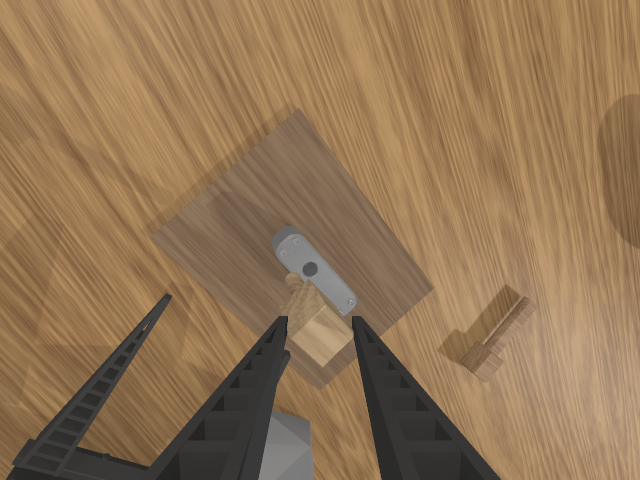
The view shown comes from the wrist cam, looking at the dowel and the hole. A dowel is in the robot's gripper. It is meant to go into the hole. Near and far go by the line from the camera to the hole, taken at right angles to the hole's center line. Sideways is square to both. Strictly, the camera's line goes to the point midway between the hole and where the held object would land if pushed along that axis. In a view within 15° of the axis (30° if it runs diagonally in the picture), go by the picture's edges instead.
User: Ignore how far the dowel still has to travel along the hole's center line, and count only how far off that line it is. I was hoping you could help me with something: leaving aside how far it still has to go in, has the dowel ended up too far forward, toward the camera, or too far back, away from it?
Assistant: forward
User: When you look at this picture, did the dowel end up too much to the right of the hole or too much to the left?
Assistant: left
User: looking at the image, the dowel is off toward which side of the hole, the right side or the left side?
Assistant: the left side
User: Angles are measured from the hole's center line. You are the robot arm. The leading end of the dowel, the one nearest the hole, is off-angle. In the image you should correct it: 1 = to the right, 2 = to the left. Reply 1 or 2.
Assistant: 1
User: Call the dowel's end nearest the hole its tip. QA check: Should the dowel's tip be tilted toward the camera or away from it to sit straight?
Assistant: The tip should be tilted 2.1° toward the camera.
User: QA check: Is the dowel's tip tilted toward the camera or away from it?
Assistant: The tip is tilted 2.1° away from the camera.
